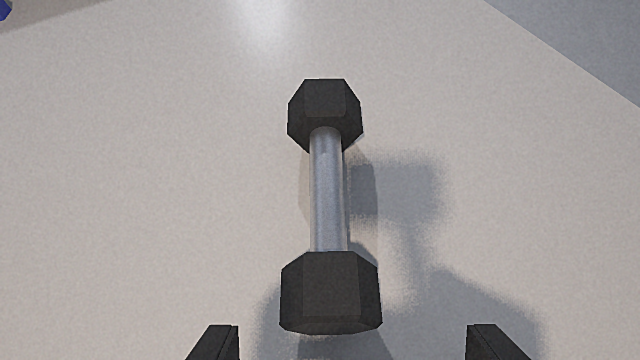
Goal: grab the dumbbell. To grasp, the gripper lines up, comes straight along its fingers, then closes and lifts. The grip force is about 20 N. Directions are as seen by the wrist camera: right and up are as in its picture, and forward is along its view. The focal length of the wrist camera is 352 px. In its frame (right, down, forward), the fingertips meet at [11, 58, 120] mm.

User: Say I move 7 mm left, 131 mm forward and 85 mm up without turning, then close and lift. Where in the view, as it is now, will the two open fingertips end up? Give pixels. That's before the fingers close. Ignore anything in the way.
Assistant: [272, 142] and [379, 141]

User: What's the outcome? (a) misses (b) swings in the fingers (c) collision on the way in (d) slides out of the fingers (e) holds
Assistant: d
